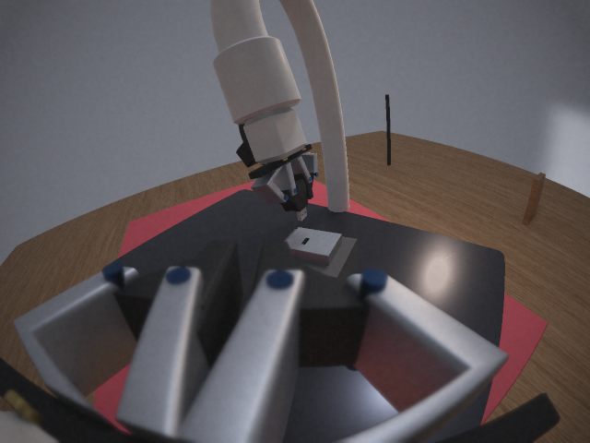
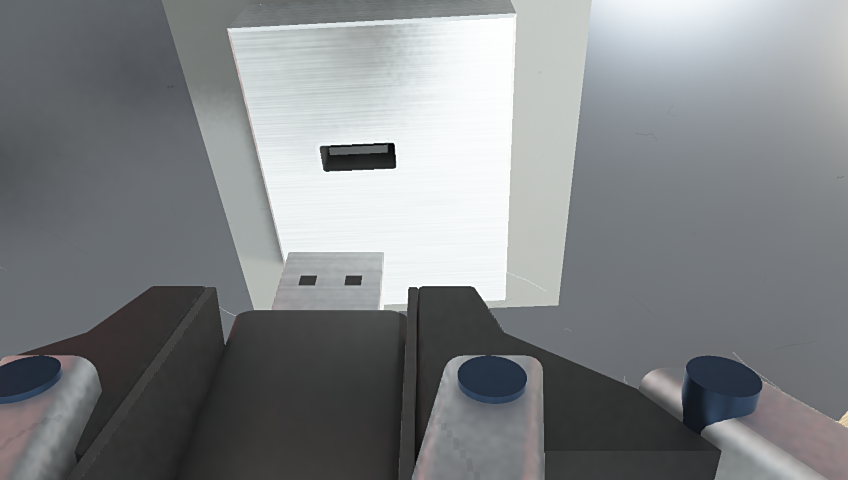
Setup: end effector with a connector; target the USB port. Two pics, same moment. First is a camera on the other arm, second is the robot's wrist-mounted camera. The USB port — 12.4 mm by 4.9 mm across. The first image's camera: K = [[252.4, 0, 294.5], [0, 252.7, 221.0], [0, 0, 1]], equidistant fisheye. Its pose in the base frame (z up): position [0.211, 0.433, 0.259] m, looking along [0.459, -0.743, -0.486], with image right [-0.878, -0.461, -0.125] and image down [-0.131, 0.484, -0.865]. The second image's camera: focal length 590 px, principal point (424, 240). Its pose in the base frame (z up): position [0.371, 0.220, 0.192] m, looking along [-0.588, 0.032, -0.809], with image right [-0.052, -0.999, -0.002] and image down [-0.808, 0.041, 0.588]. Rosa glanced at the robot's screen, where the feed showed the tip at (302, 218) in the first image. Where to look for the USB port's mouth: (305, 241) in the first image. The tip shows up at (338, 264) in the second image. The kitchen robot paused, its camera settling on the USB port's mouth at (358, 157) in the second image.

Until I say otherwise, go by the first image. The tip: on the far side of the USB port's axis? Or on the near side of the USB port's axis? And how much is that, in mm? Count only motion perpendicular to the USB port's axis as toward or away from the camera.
0.1 mm to the far side

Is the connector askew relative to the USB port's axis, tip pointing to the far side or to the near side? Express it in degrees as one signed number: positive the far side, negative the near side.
0

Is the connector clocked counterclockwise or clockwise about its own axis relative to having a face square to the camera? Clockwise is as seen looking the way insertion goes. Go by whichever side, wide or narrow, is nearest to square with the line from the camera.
clockwise

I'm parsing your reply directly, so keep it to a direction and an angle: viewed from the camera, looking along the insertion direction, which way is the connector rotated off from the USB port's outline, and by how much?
clockwise 3°

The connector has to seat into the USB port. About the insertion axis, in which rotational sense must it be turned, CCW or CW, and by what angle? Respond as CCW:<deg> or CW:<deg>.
CCW:3

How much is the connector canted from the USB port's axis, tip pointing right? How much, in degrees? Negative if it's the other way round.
0
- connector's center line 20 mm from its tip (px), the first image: (300, 200)
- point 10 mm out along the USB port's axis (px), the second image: (352, 188)
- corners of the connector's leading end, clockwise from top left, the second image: (288, 250), (385, 250), (386, 278), (292, 278)
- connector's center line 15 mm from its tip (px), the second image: (321, 353)
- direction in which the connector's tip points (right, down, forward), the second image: [0.00, -0.59, 0.81]
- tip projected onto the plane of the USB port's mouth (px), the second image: (358, 156)
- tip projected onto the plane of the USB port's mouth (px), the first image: (305, 241)
